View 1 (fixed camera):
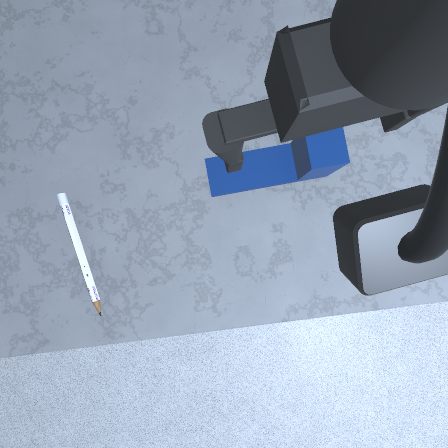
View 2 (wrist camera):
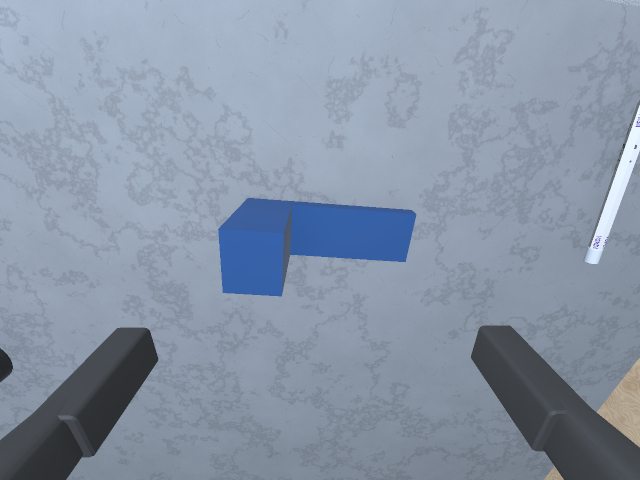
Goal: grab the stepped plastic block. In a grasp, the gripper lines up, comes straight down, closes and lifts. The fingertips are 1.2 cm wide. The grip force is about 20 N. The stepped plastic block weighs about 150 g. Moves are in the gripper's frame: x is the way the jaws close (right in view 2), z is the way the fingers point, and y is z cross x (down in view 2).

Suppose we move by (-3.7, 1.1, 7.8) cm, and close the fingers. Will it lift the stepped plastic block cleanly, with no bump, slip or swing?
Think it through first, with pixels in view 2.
Open fingertips: (168, 263) and (341, 263)
Their height above the table: 6.8 cm
Way in: clear.
The fingers overlap it by 0.4 cm from their tips.
Width at the pads: 3.7 cm
Once gripped, the pads press on it head-on.
Weight: about 150 g
Center of mass: (292, 238), 1.9 cm horizontally from the middle of where it's gripped
The pads can hold that.
Answer: Yes.
